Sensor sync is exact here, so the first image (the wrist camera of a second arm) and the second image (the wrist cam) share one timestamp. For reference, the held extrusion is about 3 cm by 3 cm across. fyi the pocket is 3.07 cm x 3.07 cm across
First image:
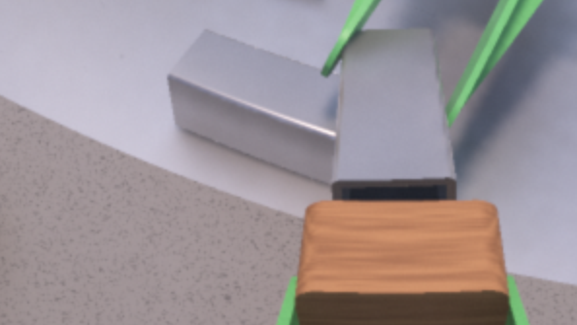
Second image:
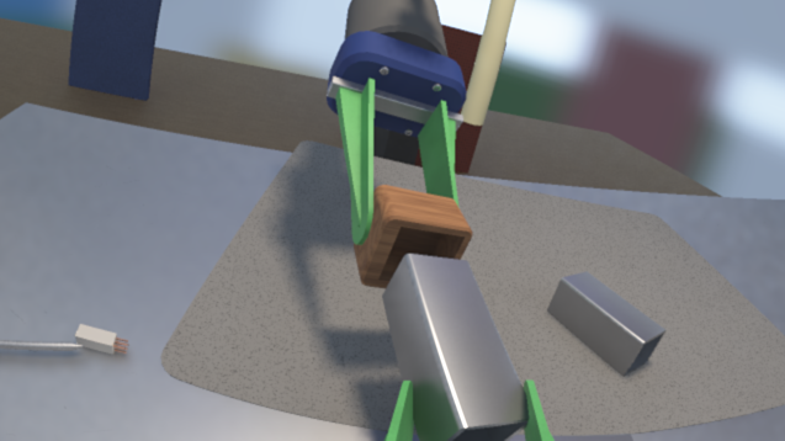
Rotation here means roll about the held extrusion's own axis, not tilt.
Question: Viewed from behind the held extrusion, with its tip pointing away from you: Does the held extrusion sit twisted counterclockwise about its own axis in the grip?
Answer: no
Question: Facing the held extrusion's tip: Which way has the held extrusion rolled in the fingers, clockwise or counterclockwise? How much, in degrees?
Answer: counterclockwise, 28°
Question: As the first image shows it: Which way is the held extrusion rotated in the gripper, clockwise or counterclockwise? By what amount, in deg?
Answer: counterclockwise, 28°
